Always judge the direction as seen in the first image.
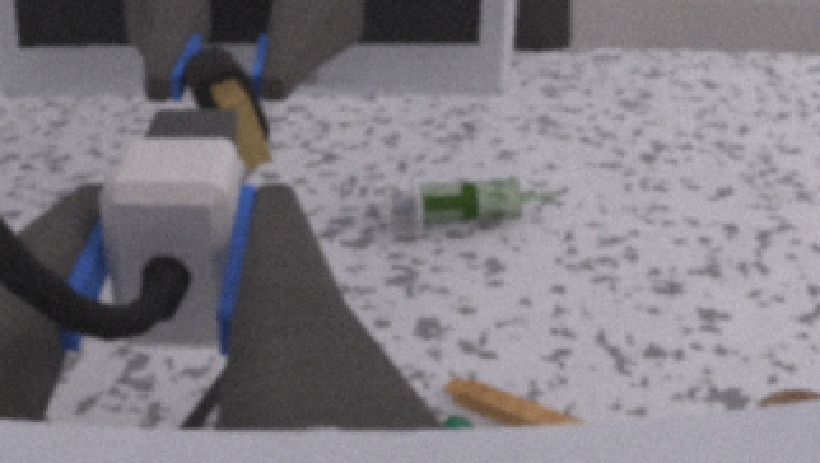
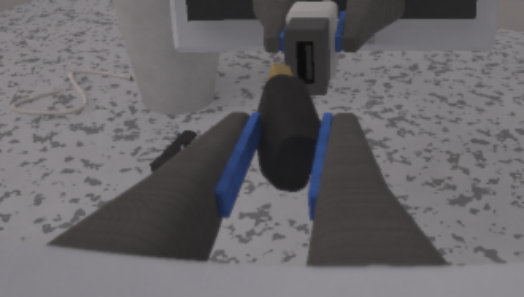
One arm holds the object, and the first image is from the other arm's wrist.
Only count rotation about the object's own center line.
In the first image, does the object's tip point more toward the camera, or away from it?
Toward

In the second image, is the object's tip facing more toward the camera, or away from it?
Away

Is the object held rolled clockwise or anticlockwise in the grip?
Anticlockwise

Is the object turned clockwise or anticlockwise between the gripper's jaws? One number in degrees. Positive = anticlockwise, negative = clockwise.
20
